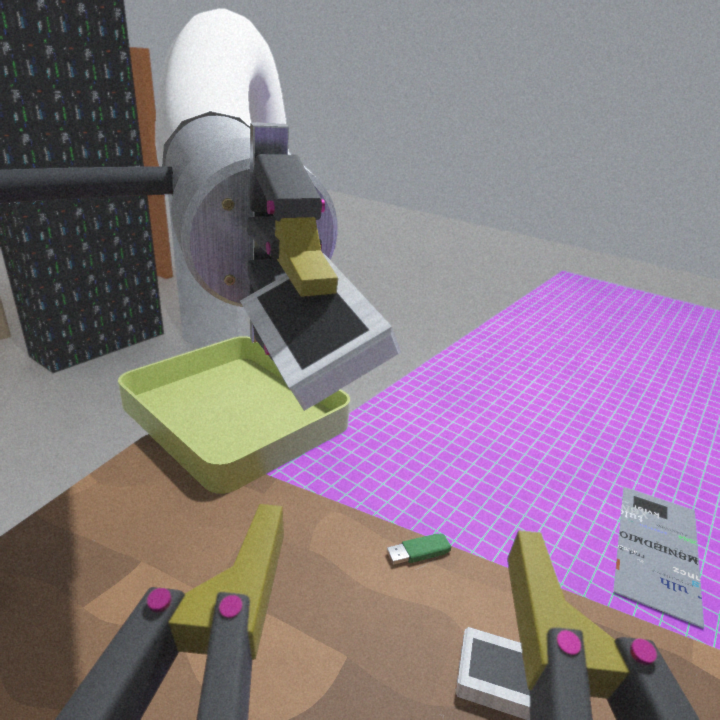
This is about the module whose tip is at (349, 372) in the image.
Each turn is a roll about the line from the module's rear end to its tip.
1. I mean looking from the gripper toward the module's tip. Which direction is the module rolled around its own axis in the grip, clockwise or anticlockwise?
clockwise
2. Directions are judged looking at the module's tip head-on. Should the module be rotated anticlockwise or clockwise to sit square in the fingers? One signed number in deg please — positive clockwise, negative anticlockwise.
+27
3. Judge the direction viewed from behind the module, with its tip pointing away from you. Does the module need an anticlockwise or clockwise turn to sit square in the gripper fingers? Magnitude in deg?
anticlockwise, 27 degrees
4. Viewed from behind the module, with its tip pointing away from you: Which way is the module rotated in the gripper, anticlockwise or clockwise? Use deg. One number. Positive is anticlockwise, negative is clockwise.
-27
